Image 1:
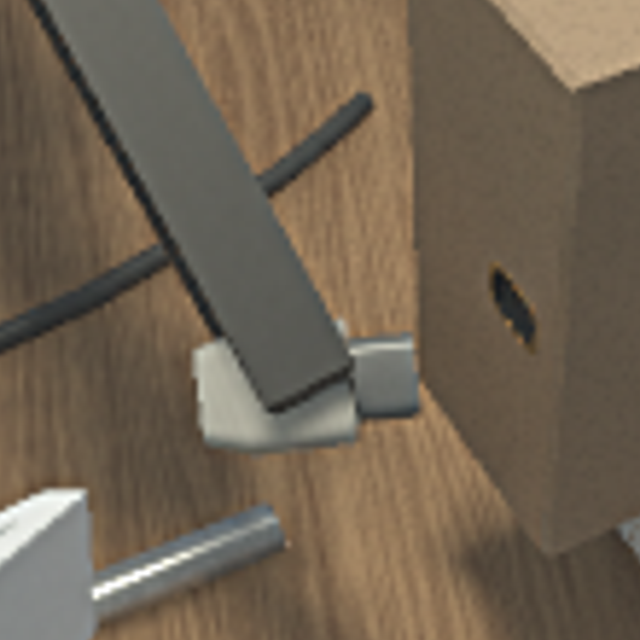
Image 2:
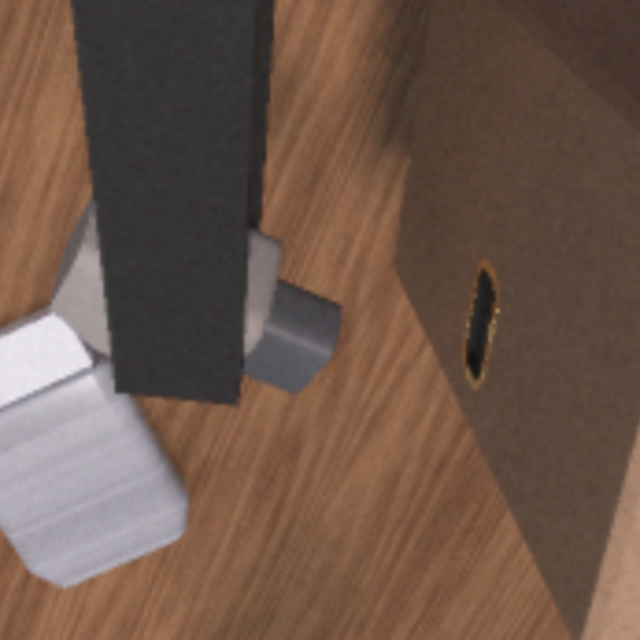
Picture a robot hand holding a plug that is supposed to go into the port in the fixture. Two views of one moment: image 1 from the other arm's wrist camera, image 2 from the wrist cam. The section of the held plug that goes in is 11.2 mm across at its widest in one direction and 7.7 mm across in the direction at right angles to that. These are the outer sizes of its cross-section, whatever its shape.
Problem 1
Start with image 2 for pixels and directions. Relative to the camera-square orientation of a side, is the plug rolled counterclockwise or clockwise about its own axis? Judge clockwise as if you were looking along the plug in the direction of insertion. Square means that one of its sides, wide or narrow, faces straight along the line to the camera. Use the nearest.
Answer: counterclockwise

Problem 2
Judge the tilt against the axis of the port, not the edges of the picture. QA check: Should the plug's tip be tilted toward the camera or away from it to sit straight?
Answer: The tip should be tilted 7.6° toward the camera.

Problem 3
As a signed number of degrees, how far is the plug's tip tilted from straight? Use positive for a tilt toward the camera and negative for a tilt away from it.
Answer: -7.6°

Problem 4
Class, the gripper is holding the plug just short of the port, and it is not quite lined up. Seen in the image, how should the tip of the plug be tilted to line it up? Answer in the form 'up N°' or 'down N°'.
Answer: up 19.2°

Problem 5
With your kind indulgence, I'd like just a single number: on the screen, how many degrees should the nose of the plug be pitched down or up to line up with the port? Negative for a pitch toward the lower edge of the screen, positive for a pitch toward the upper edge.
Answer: +19.2°

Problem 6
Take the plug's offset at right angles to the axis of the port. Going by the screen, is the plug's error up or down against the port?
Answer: The error is down on the screen.

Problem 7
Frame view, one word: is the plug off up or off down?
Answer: down

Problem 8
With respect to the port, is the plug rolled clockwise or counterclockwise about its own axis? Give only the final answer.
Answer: clockwise

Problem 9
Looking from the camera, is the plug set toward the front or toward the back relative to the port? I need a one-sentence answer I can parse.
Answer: It is set toward the back.

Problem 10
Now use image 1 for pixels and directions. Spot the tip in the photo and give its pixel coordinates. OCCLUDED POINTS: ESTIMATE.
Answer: x=416, y=374

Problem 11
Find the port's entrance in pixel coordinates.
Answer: x=513, y=307

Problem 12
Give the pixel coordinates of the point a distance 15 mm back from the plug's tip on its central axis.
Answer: x=304, y=387

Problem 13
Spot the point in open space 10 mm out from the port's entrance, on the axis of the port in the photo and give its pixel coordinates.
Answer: x=449, y=332

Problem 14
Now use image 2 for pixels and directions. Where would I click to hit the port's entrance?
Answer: x=480, y=325

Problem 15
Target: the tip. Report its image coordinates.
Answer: x=318, y=351

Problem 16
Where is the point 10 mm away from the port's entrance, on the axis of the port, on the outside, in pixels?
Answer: x=390, y=320

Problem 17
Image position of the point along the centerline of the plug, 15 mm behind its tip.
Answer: x=192, y=298

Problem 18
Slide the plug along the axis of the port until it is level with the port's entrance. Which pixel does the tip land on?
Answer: x=472, y=358

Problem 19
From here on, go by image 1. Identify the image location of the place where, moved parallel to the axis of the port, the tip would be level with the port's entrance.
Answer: x=528, y=328

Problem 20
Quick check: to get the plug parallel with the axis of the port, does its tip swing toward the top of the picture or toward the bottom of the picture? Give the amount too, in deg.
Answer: 15.5° up

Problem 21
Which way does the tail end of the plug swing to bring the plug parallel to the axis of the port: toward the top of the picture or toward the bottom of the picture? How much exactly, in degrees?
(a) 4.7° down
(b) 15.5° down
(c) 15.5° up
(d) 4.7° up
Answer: b

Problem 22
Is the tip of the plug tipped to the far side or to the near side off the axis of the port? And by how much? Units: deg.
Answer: 13.7° to the near side

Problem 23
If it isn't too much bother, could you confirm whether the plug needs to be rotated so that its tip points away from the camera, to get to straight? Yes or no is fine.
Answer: Yes
